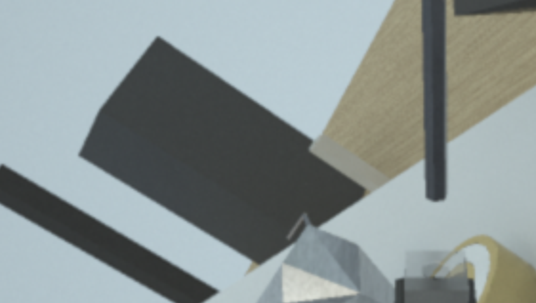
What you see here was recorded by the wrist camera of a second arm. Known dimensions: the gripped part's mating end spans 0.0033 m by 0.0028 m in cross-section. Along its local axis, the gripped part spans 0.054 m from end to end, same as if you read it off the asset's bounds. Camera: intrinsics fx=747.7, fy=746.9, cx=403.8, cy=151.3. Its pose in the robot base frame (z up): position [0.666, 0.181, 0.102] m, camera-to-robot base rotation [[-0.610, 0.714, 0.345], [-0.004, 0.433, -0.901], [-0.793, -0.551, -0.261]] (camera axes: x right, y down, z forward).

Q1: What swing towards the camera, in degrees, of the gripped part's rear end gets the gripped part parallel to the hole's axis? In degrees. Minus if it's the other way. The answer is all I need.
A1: 1
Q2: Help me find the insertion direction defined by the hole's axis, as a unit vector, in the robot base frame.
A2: [0.78, -0.03, -0.62]
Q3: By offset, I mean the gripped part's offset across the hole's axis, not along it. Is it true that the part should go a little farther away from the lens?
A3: No
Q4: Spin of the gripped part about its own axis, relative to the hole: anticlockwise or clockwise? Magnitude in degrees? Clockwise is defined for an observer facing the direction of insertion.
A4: Hard to tell from this view: somewhere between 21° clockwise and 9° anticlockwise. A closer look or another angle would help.
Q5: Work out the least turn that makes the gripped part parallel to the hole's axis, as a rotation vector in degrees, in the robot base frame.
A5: [-1, -1, -1]
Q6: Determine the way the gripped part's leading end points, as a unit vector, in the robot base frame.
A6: [0.77, 0.00, -0.63]
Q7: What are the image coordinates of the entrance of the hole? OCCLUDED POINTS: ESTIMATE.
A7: [435, 269]
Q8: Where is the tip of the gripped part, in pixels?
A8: [436, 197]
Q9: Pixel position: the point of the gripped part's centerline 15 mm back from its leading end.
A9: [435, 97]
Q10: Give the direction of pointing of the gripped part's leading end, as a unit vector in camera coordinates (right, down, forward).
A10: [0.03, 0.90, 0.44]
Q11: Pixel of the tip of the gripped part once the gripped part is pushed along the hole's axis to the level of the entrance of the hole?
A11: [436, 224]
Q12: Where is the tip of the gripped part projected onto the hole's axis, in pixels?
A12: [436, 241]
